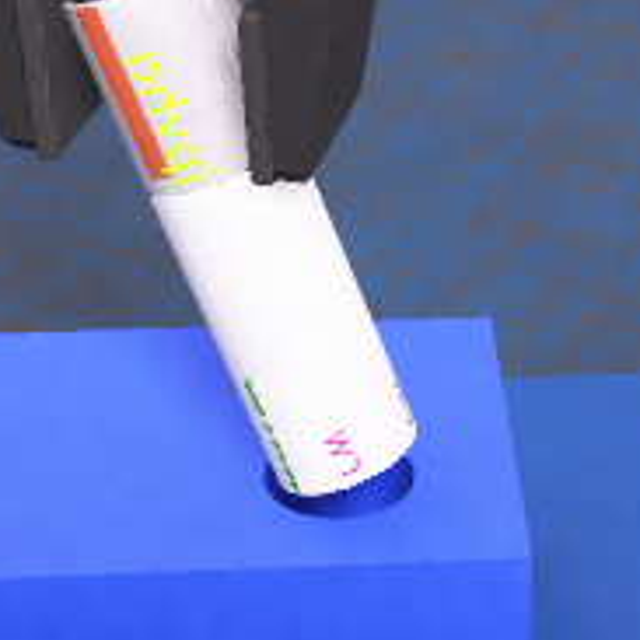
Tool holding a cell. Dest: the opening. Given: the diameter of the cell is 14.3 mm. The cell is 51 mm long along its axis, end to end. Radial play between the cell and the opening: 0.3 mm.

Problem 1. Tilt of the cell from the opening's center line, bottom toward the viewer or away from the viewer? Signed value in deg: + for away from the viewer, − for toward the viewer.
-7

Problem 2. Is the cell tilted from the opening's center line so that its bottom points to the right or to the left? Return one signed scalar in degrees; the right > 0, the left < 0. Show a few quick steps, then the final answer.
Bottom at [348, 456]
30 mm back along its center line: [227, 177]
If it were straight, that would be at [342, 171]
The difference has a component of 116.2 px to the left
At about 11.18 px/mm, that's 116.2 / 11.18 = 10.4 mm
Its top leans asin(10.4 / 30) = 20° that way, so its bottom points to the right
Answer: 20
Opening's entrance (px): [339, 475]
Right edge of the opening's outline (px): [414, 473]
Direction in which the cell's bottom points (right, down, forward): [0.36, 0.79, 0.50]
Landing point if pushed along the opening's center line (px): [349, 478]
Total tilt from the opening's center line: 21°
